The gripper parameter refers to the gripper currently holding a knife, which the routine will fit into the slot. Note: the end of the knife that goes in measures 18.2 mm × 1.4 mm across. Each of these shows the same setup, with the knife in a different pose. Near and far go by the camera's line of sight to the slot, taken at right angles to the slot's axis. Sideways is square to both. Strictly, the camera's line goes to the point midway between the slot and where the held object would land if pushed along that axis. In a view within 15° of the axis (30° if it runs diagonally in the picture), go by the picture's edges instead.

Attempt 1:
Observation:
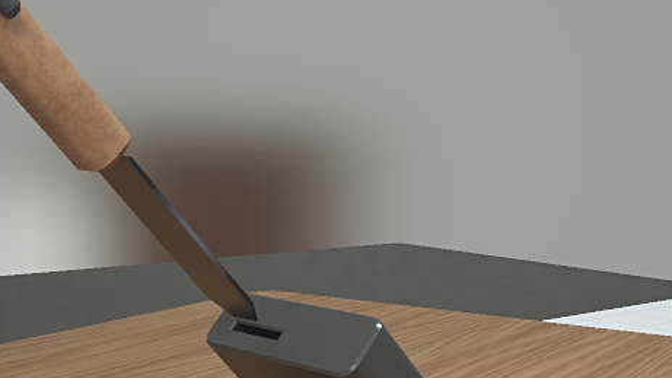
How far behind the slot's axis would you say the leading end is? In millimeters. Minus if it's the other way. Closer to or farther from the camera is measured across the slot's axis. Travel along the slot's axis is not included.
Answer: 0
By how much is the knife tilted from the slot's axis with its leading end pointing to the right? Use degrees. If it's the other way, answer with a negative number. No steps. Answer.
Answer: 0.0
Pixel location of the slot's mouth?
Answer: (255, 330)

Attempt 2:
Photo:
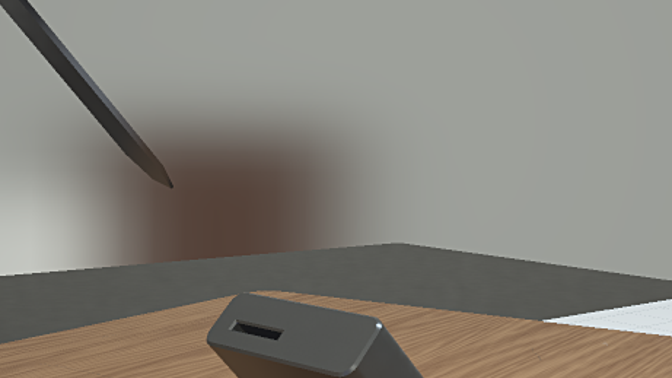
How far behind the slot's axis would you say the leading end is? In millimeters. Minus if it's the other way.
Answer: -14
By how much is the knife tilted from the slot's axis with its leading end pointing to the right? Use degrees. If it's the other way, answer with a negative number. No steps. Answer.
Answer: 0.0
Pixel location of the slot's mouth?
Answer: (255, 330)

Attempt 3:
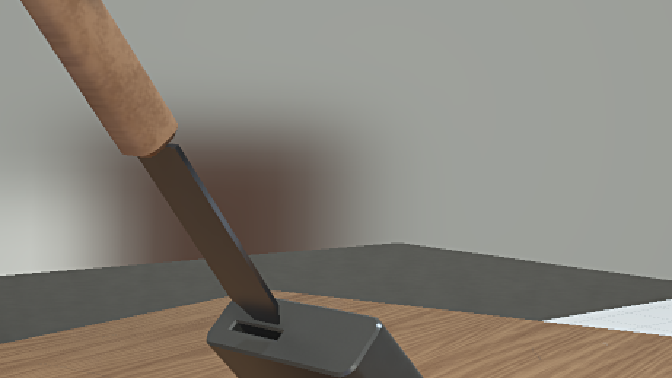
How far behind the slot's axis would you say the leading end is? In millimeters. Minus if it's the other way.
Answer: -4
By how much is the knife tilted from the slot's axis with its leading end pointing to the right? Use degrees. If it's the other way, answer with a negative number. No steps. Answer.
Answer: -5.9
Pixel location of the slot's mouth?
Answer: (255, 330)

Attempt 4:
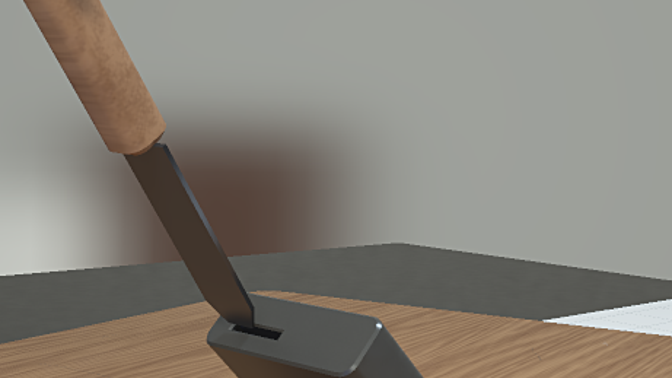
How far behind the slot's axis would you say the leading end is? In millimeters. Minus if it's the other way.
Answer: 5
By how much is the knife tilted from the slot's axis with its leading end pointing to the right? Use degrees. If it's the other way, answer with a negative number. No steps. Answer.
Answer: -9.5
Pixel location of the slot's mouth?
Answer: (255, 330)

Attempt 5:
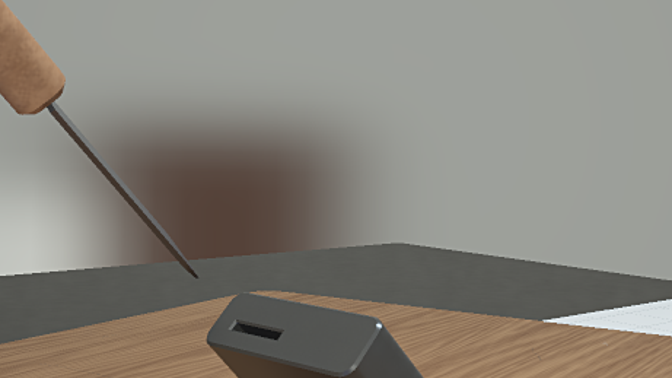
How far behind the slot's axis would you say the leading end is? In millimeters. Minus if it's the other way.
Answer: -2
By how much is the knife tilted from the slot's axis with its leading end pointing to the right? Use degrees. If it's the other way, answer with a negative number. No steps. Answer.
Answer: -0.1
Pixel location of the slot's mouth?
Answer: (255, 330)

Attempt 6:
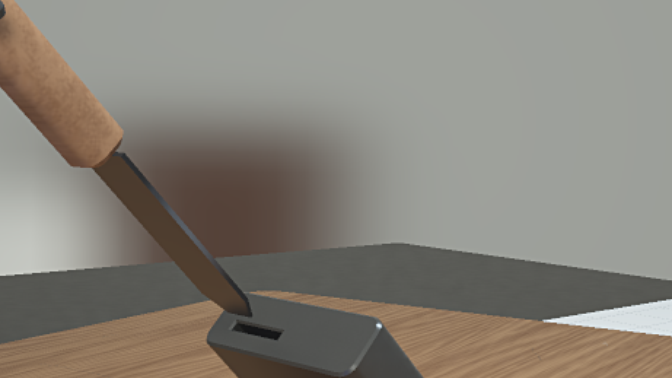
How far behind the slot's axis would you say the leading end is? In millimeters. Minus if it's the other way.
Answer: 0
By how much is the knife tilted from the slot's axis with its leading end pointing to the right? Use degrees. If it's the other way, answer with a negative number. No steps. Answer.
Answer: 0.3
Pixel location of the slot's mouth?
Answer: (255, 330)

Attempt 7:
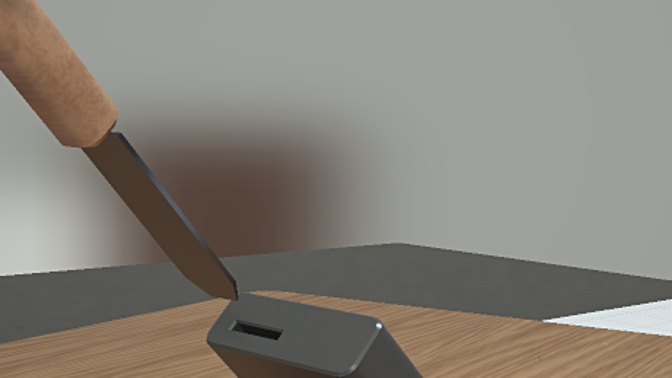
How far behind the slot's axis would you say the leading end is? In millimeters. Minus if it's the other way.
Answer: -2
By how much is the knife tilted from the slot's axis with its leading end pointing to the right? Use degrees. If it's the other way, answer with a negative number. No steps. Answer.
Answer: -1.7
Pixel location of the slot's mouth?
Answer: (255, 330)

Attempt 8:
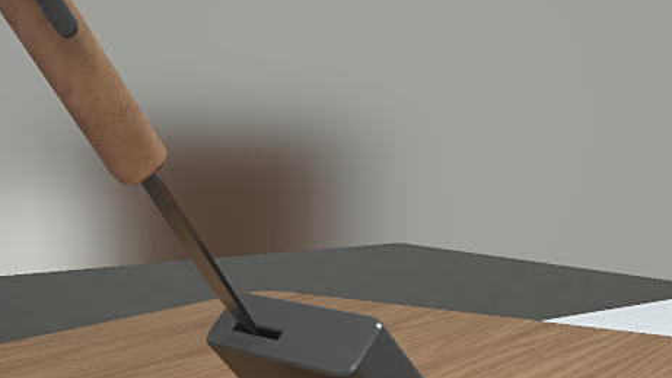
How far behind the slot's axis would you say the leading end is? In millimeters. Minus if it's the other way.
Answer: 1
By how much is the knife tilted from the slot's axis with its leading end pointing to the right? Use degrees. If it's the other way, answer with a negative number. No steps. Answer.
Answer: -5.3
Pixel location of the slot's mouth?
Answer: (255, 330)
